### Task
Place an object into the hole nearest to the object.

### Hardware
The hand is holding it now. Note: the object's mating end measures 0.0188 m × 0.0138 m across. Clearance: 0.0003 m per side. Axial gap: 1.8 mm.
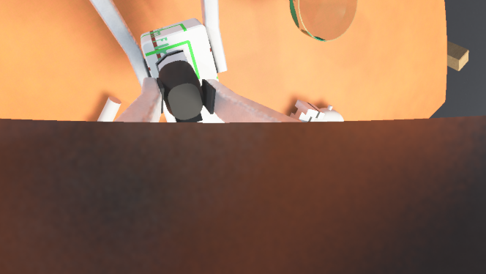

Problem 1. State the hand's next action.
It's lined up and straight, so slide it straight in.

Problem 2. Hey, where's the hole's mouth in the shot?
(174, 71)

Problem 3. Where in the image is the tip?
(175, 72)

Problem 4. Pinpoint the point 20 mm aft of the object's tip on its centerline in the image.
(181, 89)

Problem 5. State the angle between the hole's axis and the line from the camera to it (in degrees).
23

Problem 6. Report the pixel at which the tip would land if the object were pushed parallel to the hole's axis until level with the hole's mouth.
(174, 71)
